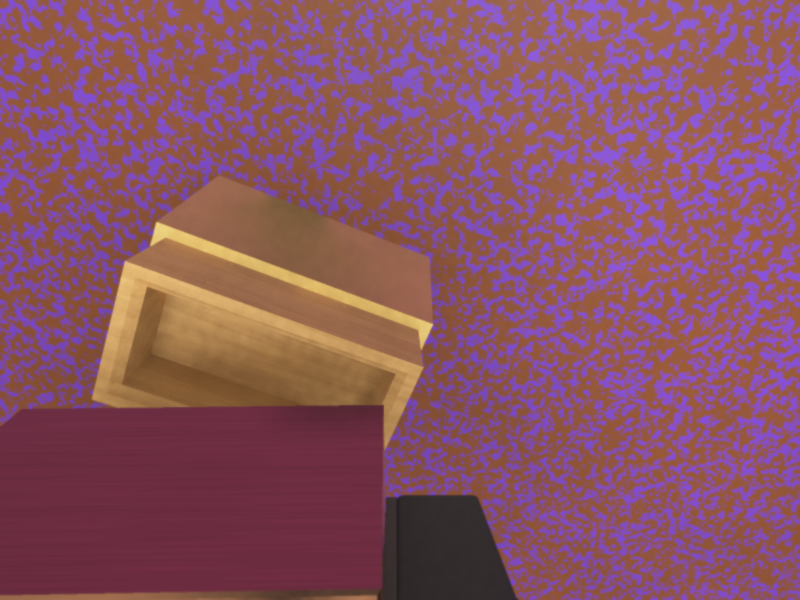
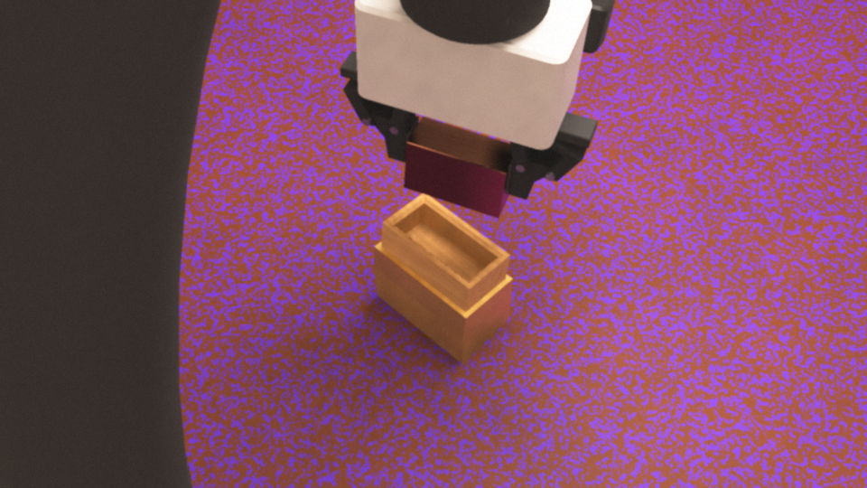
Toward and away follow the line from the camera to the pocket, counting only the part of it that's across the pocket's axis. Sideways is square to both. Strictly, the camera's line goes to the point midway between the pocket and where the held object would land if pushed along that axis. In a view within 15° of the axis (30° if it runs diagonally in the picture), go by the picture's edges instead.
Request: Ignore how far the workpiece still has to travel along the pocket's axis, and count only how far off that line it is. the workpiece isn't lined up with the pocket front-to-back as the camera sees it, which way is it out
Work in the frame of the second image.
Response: back, away from the camera

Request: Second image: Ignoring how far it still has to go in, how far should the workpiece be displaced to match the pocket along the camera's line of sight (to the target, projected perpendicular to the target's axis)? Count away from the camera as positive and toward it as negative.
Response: -4.2 mm

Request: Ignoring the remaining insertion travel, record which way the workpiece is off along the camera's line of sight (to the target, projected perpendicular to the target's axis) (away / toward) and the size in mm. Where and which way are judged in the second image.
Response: Away, 4.2 mm

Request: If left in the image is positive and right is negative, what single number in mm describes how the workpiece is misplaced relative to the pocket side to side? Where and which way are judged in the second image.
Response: -3.1 mm

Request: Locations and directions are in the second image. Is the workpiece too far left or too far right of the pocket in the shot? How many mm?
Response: Right, 3.1 mm

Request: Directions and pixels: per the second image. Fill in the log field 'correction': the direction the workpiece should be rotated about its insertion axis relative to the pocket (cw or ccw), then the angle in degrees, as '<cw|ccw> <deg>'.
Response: cw 22

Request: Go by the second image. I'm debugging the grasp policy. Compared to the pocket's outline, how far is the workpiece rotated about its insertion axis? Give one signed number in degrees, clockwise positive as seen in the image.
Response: -22°
